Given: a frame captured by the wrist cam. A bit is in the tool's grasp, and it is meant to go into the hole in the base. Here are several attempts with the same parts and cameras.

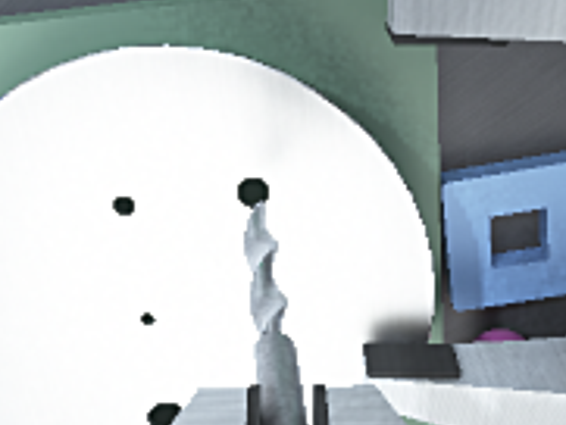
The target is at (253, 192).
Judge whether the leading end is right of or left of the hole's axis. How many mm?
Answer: right, 1.2 mm
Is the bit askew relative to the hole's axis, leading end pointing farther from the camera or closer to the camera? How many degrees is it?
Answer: closer, 9 degrees

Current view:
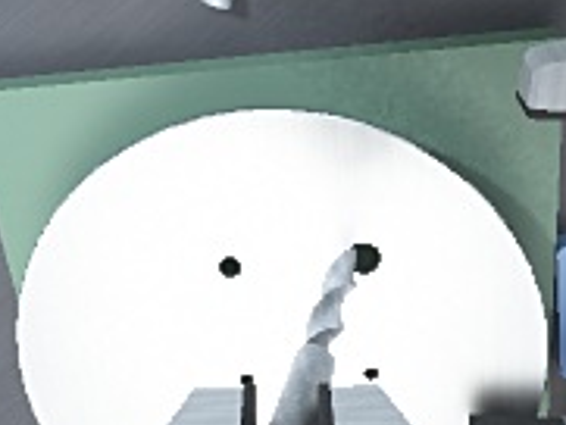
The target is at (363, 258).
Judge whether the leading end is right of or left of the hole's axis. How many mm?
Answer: left, 3.2 mm
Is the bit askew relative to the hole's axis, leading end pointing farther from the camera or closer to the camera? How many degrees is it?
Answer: farther, 1 degree

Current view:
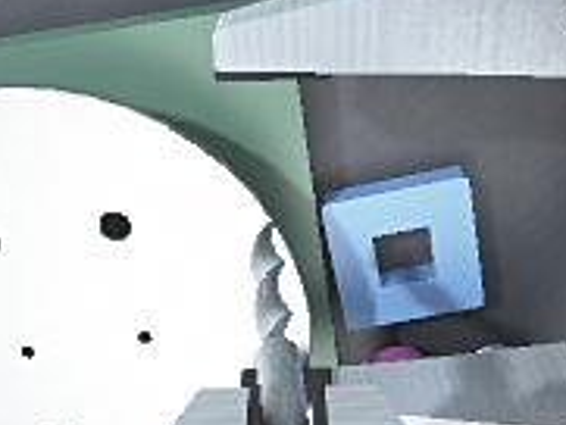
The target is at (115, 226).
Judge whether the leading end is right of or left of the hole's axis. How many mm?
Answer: right, 29.1 mm
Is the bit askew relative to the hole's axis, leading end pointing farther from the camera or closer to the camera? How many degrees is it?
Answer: closer, 2 degrees

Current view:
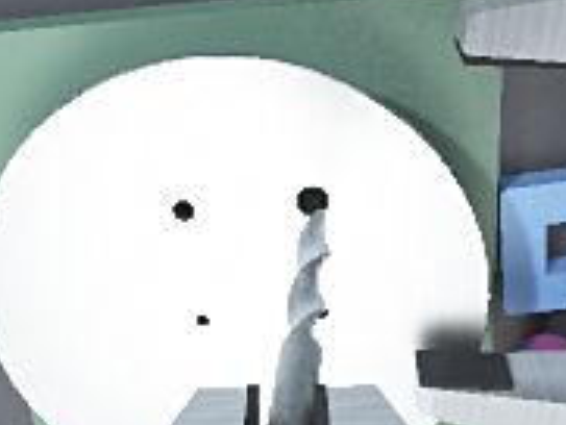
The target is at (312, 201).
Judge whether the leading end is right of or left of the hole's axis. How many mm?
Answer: right, 1.0 mm
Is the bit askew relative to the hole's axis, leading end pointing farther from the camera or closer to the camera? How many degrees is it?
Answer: closer, 5 degrees
